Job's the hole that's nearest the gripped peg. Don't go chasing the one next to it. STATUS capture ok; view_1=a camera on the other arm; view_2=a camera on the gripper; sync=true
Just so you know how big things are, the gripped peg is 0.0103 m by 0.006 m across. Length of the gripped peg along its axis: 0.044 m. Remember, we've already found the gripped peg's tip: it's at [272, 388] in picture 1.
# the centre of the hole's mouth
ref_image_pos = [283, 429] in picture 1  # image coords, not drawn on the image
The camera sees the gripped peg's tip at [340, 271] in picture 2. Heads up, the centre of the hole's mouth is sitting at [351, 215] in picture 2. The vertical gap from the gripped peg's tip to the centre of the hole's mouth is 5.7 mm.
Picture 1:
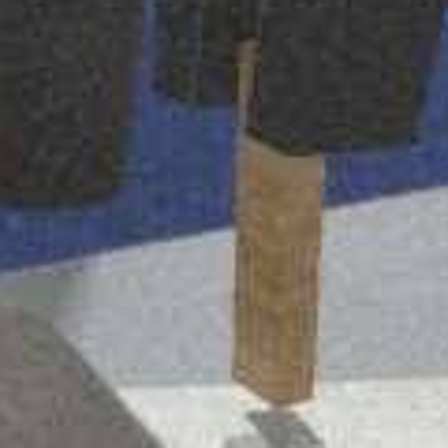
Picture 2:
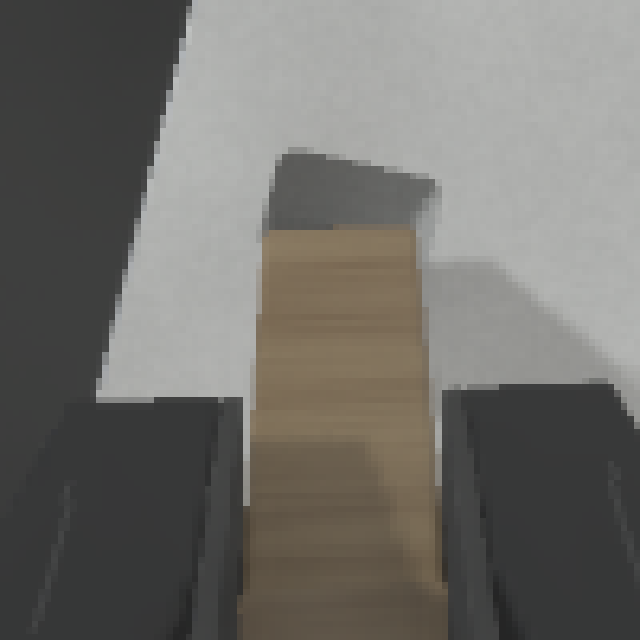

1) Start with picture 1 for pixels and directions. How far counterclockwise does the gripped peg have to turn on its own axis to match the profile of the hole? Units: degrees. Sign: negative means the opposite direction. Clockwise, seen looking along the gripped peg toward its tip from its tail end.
-14.1
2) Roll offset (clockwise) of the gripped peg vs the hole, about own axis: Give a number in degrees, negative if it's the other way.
-14.1
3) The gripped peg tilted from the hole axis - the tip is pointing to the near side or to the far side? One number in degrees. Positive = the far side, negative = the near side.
4.4
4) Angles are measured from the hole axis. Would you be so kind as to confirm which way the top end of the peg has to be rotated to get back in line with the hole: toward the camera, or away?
Away
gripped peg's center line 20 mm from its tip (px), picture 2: [342, 411]
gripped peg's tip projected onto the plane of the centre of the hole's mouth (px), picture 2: [340, 246]
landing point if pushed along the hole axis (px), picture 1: [266, 429]
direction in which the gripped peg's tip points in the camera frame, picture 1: [0.03, 0.91, 0.41]
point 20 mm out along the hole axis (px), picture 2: [353, 305]
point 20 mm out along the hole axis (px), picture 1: [304, 283]
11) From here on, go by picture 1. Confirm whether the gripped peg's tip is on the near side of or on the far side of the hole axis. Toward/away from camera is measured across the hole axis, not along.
near side
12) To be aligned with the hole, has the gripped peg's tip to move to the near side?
no
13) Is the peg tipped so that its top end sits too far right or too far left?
left
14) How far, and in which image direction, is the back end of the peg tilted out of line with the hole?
5.2° to the left
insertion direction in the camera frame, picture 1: [-0.07, 0.93, 0.36]
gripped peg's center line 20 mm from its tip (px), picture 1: [277, 242]
